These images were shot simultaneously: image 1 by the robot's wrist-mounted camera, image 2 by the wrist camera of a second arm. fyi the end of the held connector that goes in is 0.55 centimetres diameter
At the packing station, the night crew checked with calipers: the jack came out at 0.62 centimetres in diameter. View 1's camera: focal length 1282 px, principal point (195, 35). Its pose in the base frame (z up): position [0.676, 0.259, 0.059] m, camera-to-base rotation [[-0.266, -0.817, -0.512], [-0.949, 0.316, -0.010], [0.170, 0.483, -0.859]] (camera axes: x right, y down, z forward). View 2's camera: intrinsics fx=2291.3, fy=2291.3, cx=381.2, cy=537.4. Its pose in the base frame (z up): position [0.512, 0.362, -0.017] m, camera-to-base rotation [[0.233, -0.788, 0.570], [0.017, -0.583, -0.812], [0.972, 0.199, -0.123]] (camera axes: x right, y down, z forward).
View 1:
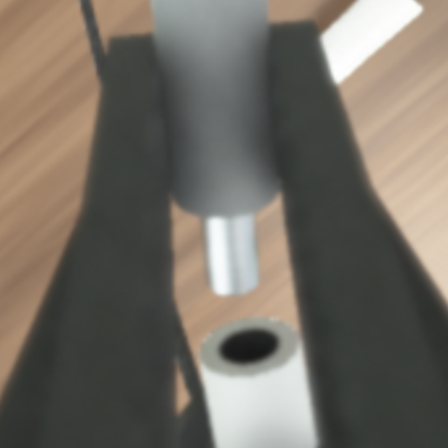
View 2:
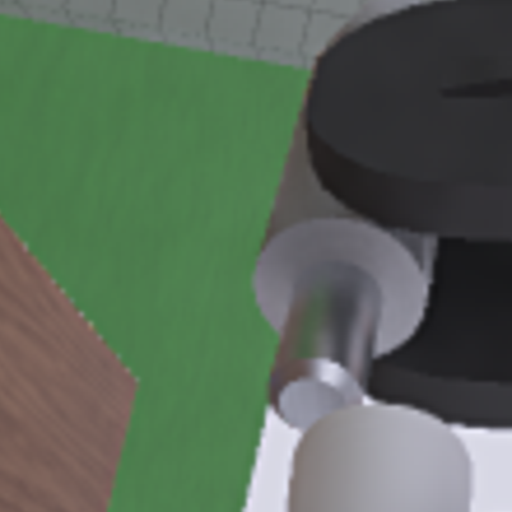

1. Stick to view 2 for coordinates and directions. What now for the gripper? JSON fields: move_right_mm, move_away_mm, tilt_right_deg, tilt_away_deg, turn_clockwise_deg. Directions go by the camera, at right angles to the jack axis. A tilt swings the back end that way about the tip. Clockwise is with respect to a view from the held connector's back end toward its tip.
{"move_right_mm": 4.2, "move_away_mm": 0.0, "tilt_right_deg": -4, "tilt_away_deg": -4, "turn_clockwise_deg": 0}
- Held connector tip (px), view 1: (233, 285)
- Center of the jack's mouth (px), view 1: (249, 346)
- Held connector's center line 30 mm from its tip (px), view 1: (209, 7)
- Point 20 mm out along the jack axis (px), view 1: (216, 164)
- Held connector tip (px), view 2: (312, 405)
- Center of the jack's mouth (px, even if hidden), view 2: (382, 469)
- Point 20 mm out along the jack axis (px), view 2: (401, 237)
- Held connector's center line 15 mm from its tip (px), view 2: (348, 251)
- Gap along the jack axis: 4.5 mm
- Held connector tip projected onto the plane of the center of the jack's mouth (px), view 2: (306, 462)
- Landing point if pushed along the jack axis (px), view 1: (240, 323)
